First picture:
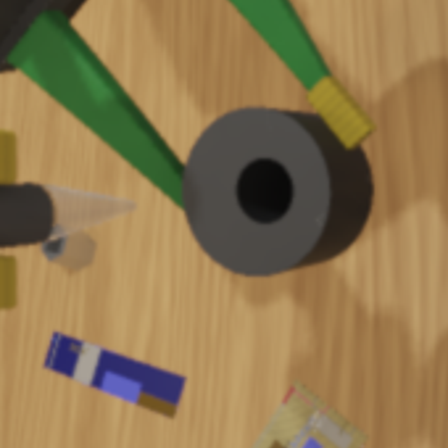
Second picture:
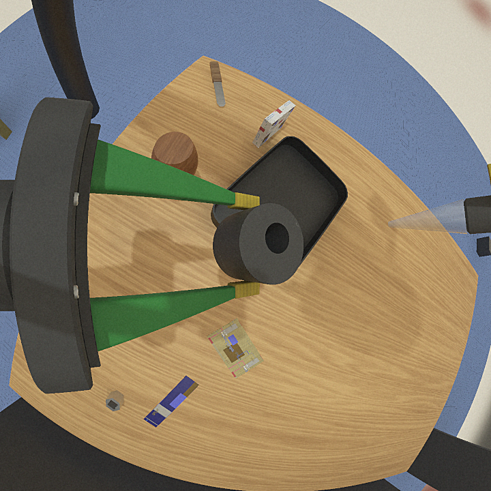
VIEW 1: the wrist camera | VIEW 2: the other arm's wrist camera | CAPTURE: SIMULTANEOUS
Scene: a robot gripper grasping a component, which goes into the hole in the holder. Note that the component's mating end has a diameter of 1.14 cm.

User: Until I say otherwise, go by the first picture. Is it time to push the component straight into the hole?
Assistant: Yes. It's lined up and straight, so slide it straight in.
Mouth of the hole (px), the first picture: (264, 190)
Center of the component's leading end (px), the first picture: (132, 206)
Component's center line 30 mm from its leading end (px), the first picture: (37, 213)
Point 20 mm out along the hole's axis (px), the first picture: (229, 193)
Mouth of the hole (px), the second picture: (277, 238)
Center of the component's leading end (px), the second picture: (389, 224)
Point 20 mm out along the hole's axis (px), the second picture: (302, 235)
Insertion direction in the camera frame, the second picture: [-0.52, 0.04, 0.85]
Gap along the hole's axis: 66.1 mm
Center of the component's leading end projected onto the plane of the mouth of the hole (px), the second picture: (280, 236)
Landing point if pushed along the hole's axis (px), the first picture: (271, 195)
